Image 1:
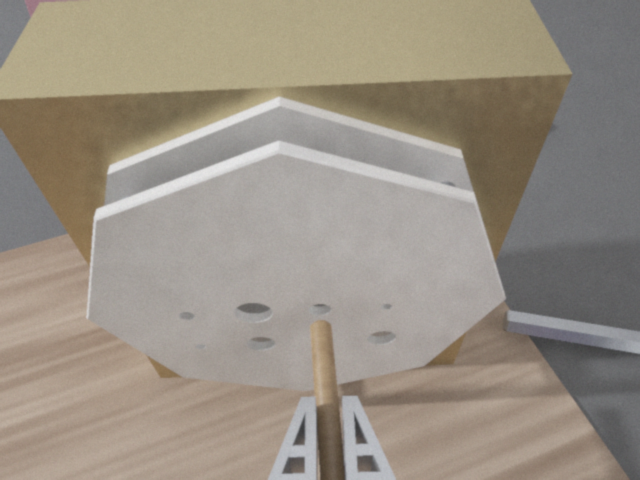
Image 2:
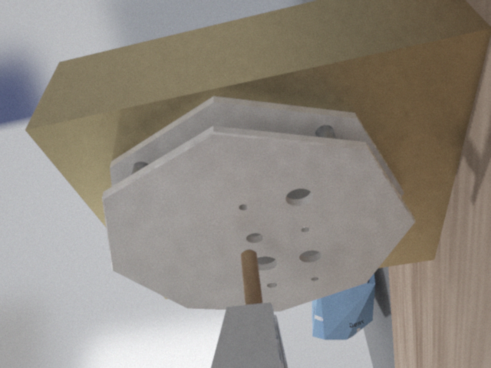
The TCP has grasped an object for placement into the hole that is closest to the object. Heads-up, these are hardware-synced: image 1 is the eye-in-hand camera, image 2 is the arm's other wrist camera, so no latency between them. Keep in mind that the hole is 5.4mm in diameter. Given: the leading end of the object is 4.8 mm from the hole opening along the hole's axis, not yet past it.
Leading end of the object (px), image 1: (320, 323)
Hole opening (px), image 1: (320, 309)
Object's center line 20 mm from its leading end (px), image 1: (327, 410)
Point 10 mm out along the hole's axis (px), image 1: (321, 348)
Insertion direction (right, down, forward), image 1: [-0.04, -0.78, 0.62]
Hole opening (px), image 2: (254, 238)
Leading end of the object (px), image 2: (248, 252)
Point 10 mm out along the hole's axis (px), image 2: (256, 266)
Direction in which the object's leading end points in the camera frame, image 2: [-0.08, -0.71, 0.70]
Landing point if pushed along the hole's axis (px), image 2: (247, 239)
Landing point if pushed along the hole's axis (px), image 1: (319, 305)

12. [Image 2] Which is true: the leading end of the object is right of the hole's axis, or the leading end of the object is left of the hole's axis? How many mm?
2 mm left

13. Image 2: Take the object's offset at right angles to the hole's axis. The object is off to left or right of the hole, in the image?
Left

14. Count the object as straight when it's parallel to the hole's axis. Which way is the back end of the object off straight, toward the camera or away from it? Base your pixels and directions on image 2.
Toward the camera, by 2°.

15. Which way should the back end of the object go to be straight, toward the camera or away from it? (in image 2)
Away from the camera, by 2°.

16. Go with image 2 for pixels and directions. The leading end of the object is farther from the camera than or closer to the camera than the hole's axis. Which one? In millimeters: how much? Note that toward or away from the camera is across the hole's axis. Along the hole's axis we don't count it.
0 mm

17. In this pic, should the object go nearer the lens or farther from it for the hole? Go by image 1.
Farther

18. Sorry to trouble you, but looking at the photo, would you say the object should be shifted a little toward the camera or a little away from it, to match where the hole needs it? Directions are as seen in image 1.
away
